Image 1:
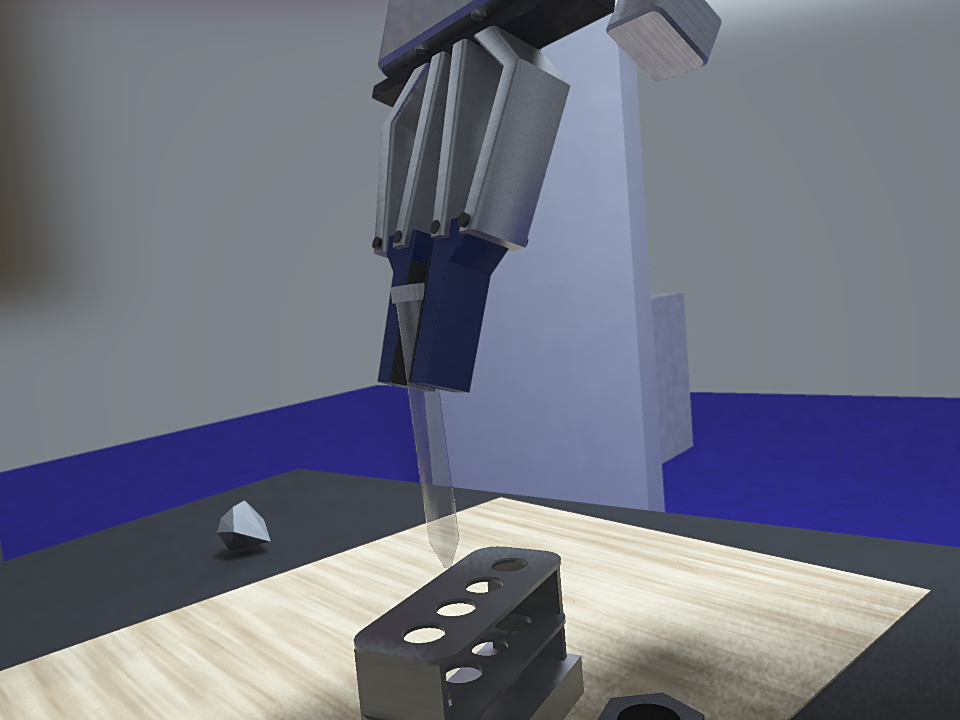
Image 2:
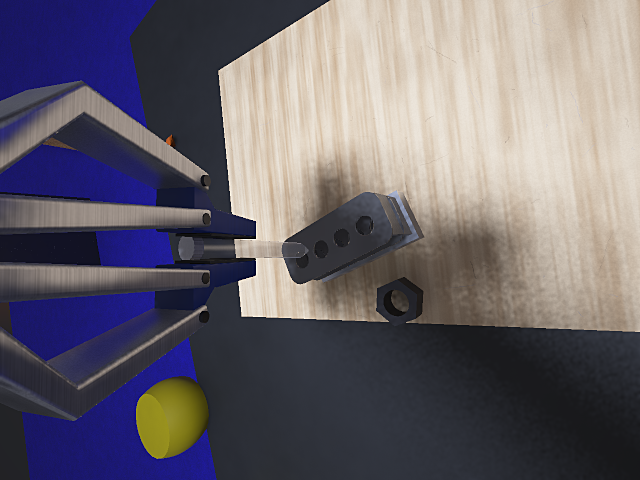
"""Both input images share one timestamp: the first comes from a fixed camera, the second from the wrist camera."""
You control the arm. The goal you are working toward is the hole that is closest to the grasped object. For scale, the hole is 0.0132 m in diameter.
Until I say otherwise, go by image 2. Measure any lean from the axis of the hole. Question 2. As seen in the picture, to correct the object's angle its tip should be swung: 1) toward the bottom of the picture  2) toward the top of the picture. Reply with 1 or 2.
2
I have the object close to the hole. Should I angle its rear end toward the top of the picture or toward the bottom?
Bottom
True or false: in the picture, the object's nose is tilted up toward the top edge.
False
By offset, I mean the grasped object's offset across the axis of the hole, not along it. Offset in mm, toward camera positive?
-1.8 mm
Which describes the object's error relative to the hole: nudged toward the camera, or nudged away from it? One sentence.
It's nudged away from the camera.
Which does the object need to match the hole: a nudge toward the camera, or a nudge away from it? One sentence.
It needs a nudge toward the camera.
